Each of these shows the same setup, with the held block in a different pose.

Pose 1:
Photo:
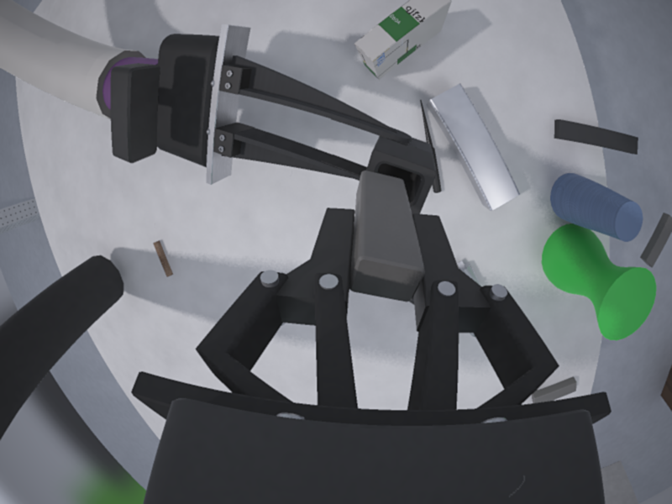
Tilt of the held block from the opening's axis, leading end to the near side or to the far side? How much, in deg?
near side, 0.9 degrees
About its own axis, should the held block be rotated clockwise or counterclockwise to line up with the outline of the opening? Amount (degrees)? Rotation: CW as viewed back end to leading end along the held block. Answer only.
clockwise, 2.3 degrees
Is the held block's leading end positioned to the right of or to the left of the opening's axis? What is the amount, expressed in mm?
left, 7.0 mm
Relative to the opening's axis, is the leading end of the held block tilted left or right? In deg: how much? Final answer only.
left, 8.2 degrees
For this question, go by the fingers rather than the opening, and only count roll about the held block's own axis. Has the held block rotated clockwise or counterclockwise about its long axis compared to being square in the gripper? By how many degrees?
clockwise, 10.0 degrees
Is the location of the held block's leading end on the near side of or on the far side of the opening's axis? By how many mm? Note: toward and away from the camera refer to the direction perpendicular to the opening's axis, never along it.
near side, 1.2 mm
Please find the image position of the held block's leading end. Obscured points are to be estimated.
(379, 187)
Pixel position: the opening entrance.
(396, 184)
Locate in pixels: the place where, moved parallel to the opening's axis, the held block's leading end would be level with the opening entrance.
(382, 178)

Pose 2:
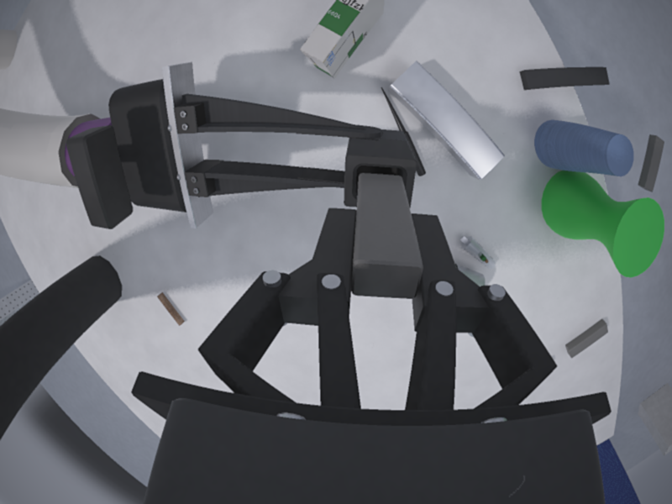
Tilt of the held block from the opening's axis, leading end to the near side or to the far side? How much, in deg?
0.0 degrees
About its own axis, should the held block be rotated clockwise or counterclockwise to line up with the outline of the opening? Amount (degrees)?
0.0 degrees
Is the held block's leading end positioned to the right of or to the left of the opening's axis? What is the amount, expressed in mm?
0.0 mm
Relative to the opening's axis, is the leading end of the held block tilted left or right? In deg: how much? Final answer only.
0.0 degrees
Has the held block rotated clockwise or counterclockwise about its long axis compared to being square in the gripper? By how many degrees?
0.0 degrees
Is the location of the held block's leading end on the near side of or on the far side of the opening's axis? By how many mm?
0.0 mm
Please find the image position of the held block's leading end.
(379, 187)
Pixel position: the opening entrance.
(379, 183)
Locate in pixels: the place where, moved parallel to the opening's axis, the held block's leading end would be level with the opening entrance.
(379, 183)

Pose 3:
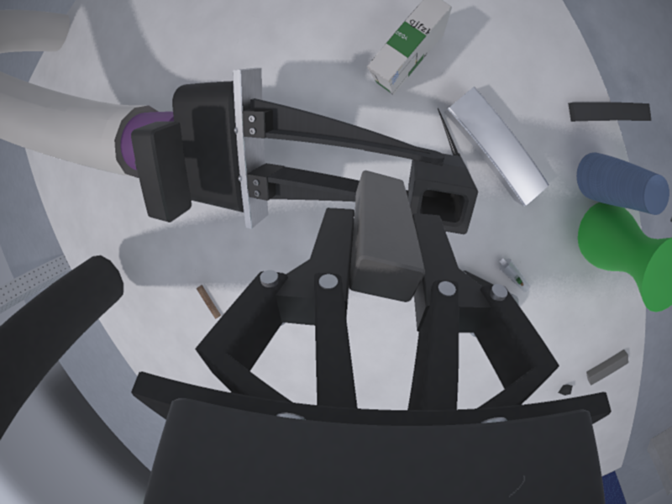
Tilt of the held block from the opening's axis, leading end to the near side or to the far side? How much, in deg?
near side, 2.0 degrees
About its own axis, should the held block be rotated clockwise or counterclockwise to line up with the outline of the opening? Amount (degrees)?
counterclockwise, 10.4 degrees
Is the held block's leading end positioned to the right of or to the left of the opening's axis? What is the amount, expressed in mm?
left, 28.1 mm
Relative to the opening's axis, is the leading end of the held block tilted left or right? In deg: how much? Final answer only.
left, 6.9 degrees
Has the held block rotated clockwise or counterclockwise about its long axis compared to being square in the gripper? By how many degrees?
clockwise, 11.6 degrees
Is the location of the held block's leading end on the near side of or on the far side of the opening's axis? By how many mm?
near side, 15.1 mm
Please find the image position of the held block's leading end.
(379, 187)
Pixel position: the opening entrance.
(442, 207)
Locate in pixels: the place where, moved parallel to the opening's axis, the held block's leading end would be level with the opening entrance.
(381, 178)

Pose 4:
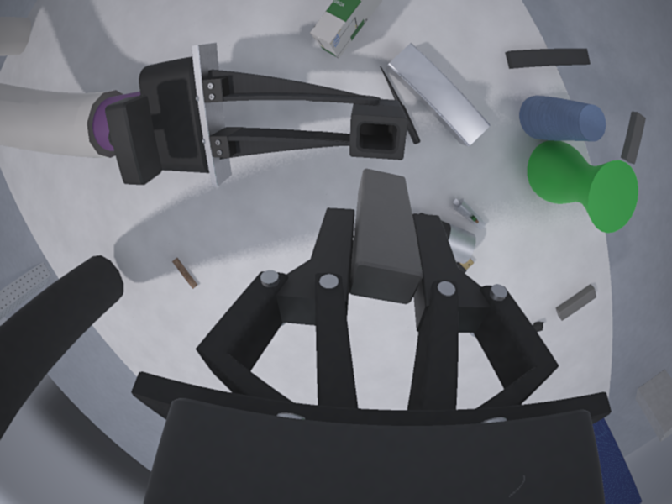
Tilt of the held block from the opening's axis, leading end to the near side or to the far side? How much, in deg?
far side, 0.4 degrees
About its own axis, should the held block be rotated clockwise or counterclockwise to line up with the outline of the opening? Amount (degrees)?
counterclockwise, 8.4 degrees
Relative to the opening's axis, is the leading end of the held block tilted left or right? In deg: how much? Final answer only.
right, 0.9 degrees
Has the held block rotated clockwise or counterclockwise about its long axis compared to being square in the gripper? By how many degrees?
clockwise, 8.4 degrees
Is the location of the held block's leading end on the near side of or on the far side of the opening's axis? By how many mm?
far side, 6.2 mm
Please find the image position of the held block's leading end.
(381, 185)
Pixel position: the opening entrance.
(378, 137)
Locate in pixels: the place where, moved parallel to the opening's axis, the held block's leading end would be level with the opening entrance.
(378, 148)

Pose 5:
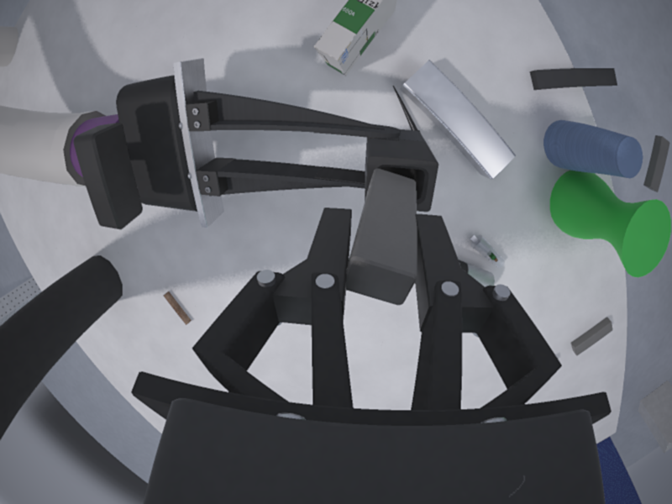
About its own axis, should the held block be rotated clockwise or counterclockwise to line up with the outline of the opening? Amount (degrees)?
counterclockwise, 11.8 degrees
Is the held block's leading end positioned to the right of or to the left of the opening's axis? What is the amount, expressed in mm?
left, 4.2 mm
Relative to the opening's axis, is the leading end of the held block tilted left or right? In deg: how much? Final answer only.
right, 6.8 degrees
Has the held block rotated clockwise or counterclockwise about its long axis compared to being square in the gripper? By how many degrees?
clockwise, 11.7 degrees
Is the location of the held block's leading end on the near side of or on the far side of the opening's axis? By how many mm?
near side, 1.8 mm
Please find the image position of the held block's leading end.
(391, 186)
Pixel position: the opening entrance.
(401, 185)
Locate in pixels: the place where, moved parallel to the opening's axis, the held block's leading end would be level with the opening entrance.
(390, 183)

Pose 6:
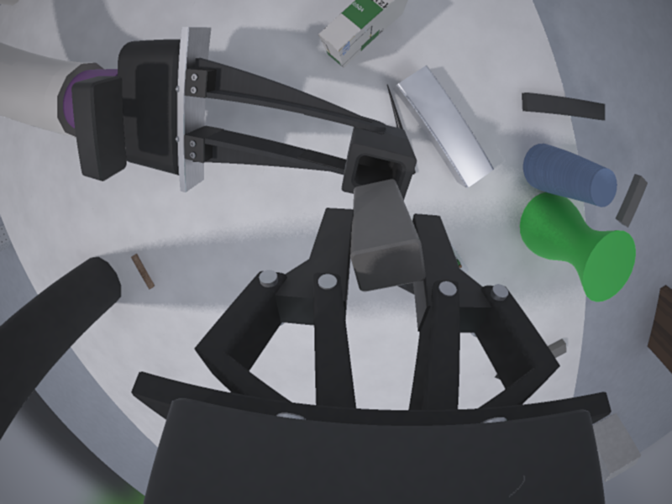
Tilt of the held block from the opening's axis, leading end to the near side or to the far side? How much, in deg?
far side, 9.1 degrees
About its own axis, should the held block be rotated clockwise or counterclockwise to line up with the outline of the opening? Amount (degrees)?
clockwise, 26.6 degrees
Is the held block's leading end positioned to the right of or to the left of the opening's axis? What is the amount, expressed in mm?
left, 1.2 mm
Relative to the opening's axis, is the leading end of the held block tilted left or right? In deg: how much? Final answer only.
left, 2.4 degrees
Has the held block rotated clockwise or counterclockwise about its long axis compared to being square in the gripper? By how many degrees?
counterclockwise, 16.6 degrees
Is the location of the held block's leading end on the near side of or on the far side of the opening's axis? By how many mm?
far side, 4.6 mm
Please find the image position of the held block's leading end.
(377, 196)
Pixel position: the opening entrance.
(378, 175)
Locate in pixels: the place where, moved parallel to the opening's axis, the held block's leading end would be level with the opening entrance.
(376, 184)

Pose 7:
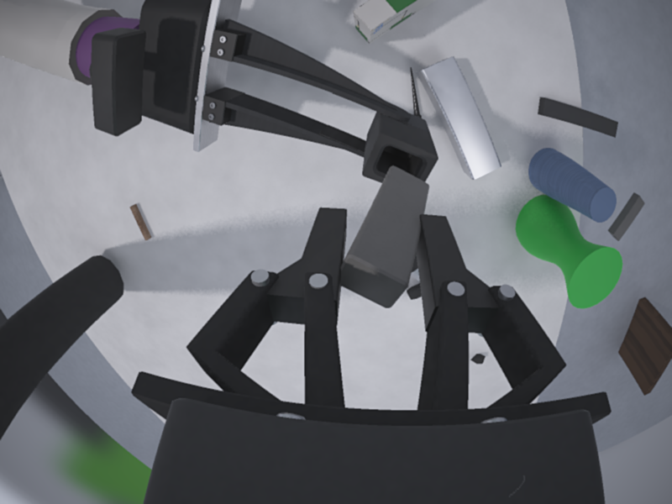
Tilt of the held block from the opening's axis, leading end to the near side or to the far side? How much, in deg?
far side, 5.8 degrees
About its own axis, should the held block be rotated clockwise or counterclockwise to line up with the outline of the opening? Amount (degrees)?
counterclockwise, 0.6 degrees
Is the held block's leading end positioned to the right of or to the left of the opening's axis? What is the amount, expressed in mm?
right, 1.5 mm
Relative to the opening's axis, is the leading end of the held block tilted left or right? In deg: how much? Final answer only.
right, 10.9 degrees
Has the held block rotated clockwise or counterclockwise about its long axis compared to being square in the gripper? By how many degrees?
clockwise, 18.5 degrees
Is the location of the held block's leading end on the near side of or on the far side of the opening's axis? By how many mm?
near side, 1.0 mm
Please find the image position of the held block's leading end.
(405, 186)
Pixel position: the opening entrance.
(399, 166)
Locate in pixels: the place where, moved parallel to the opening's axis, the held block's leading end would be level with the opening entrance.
(402, 164)

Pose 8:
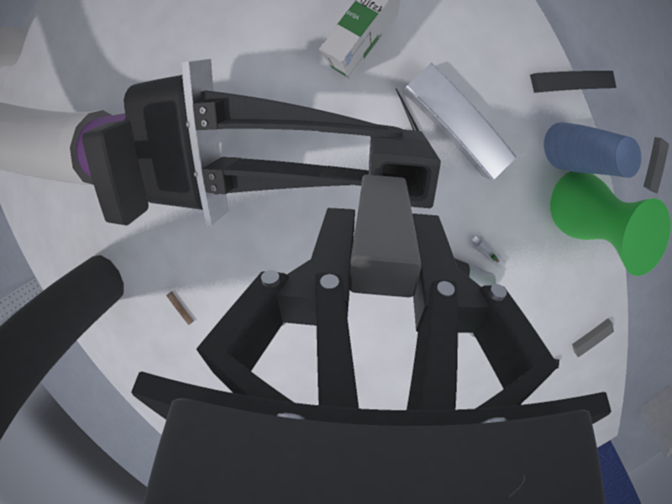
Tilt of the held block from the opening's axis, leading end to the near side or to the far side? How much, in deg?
far side, 1.7 degrees
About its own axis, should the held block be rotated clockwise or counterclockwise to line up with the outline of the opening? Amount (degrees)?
0.0 degrees
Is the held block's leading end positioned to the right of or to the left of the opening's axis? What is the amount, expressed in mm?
left, 9.7 mm
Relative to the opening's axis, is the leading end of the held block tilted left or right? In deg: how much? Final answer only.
right, 1.3 degrees
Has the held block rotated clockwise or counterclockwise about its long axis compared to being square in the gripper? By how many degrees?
0.0 degrees
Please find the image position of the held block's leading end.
(383, 189)
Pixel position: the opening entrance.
(404, 181)
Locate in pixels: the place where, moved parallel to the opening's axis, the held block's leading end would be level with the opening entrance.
(382, 183)
